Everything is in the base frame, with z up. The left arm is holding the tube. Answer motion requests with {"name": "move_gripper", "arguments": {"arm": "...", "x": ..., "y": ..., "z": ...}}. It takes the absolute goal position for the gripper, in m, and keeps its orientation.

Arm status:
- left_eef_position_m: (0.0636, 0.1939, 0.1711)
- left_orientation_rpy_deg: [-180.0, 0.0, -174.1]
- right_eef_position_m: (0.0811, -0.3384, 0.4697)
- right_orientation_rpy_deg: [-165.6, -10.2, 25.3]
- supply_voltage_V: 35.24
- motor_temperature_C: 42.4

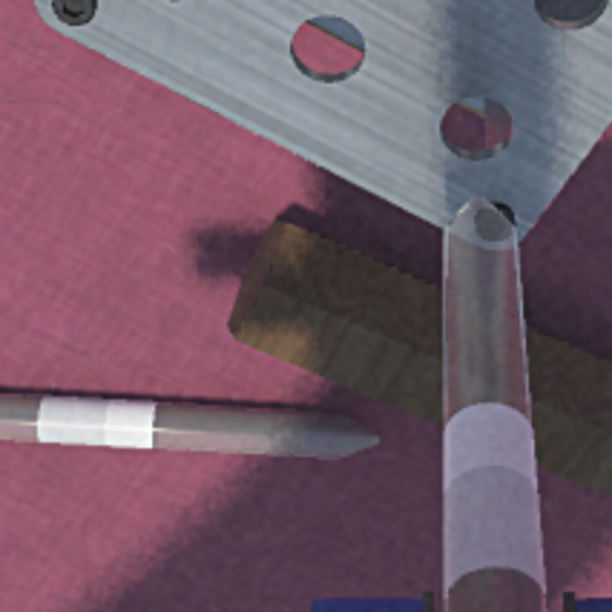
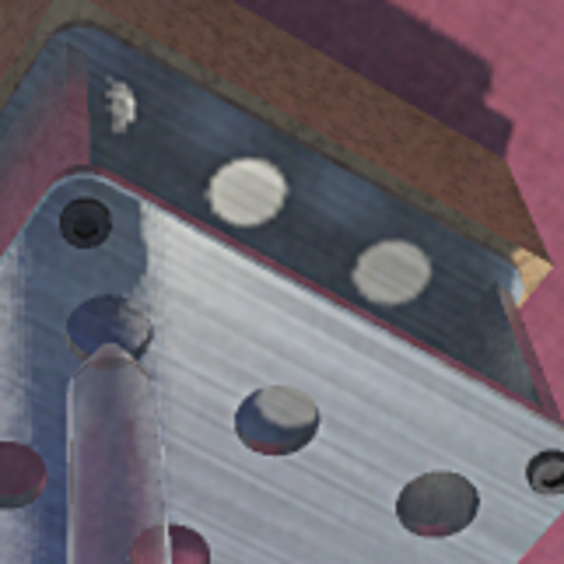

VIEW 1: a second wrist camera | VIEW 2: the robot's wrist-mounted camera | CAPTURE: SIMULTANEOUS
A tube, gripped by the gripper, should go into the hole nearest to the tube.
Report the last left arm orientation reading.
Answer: [-180.0, 0.0, -174.1]
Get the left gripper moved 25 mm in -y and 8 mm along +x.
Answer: {"name": "move_gripper", "arguments": {"arm": "left", "x": 0.0716, "y": 0.1689, "z": 0.1711}}
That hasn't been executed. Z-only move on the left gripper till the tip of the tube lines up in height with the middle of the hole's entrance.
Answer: {"name": "move_gripper", "arguments": {"arm": "left", "x": 0.0636, "y": 0.1939, "z": 0.1593}}
